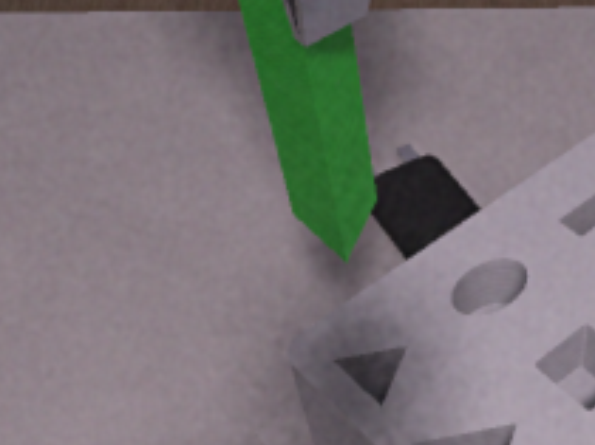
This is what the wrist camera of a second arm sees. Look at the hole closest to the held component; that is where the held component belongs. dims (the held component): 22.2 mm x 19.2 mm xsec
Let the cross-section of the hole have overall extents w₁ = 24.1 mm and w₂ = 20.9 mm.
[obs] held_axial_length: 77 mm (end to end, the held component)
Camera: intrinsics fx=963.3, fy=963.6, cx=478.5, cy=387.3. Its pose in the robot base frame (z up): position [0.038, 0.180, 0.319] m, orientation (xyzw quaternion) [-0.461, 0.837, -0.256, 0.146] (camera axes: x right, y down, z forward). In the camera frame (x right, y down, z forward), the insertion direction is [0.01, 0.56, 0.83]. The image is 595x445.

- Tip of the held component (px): [338, 225]
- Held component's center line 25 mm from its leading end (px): [324, 154]
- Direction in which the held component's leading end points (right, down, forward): [0.01, 0.53, 0.85]
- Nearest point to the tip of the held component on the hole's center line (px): [350, 228]
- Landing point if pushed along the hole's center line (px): [364, 367]
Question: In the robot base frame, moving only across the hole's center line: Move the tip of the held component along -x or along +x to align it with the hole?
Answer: -x
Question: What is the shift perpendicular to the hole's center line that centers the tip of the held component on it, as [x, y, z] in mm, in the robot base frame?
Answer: [-2.6, -1.9, 0.0]
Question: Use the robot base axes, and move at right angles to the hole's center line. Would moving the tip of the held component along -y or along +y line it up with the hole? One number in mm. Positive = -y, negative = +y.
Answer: 1.9
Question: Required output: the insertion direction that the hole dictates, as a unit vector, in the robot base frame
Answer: [0.00, 0.00, -1.00]
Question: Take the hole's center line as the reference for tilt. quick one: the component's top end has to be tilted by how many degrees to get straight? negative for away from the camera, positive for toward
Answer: -2.5°
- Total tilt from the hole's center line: 2.6°
